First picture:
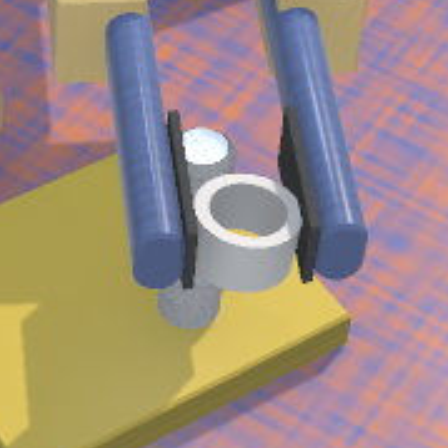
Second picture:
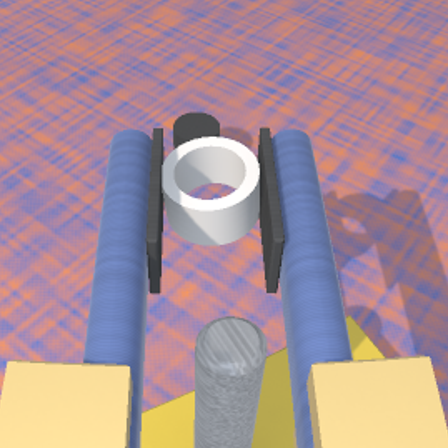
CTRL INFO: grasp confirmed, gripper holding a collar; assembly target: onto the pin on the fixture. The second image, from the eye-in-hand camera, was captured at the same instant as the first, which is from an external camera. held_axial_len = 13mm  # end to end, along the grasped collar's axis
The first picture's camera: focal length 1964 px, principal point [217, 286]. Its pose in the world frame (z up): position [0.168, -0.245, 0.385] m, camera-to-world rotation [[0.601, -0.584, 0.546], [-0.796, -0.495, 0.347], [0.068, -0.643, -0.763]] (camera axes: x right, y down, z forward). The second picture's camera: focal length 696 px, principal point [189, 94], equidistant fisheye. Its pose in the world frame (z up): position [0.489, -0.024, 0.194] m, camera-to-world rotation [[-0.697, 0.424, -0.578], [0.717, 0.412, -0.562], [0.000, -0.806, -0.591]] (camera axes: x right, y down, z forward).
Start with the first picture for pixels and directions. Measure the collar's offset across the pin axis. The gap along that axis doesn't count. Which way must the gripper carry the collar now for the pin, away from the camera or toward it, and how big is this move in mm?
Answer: Away from the camera, 34.5 mm.
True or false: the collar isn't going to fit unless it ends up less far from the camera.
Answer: False
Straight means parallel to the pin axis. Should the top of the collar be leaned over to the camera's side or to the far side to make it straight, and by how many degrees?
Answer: To the camera's side, 6 degrees.
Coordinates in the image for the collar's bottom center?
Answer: [238, 255]
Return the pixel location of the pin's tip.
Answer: [203, 146]
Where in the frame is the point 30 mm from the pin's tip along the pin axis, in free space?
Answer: [211, 47]
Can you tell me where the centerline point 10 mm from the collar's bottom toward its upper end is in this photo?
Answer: [246, 221]
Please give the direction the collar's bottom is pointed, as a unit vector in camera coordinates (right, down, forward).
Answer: [-0.14, 0.71, 0.69]
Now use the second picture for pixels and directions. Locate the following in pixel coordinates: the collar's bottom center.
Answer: [213, 208]
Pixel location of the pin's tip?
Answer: [231, 340]
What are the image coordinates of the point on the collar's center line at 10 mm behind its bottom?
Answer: [210, 181]
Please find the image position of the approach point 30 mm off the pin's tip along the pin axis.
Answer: [239, 247]
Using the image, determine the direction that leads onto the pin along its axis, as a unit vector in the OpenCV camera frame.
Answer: [0.00, 0.81, 0.59]
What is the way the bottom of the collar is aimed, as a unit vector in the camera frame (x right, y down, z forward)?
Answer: [0.09, 0.75, 0.66]
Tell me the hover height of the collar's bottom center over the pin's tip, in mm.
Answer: 3.4 mm
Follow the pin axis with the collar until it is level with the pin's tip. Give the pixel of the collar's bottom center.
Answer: [213, 218]
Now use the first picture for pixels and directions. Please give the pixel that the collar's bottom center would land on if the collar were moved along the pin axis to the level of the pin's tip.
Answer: [237, 266]
